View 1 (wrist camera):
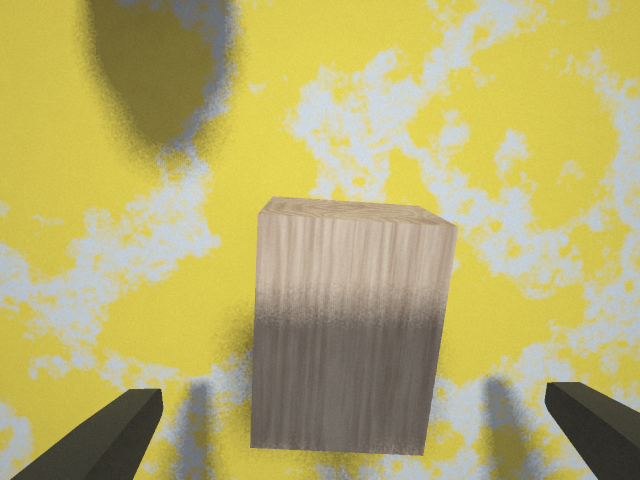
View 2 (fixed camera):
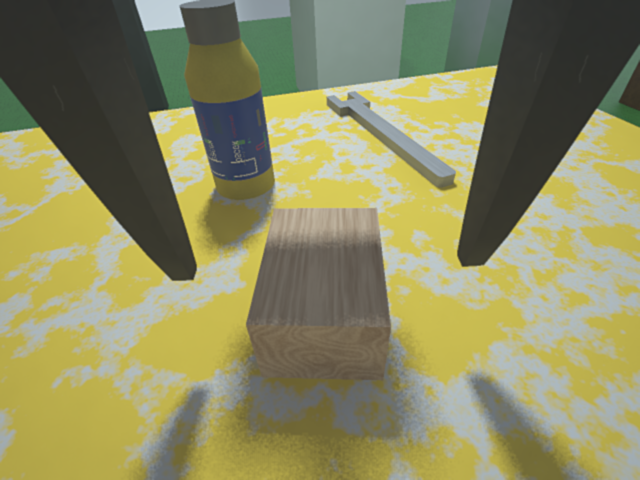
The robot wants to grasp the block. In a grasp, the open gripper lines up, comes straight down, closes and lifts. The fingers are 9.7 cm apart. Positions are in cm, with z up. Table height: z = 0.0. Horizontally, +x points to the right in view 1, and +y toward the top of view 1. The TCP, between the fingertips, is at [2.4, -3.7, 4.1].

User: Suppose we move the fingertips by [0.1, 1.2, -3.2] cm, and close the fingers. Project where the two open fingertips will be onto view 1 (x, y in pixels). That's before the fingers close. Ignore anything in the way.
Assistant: [199, 302] and [495, 298]

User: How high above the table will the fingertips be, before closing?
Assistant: 0.8 cm

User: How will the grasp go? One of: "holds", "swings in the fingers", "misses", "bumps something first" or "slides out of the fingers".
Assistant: holds

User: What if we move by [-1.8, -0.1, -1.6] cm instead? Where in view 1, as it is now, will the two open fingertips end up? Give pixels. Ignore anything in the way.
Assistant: [119, 367] and [452, 362]

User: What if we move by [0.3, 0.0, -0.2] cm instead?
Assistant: [179, 393] and [553, 387]
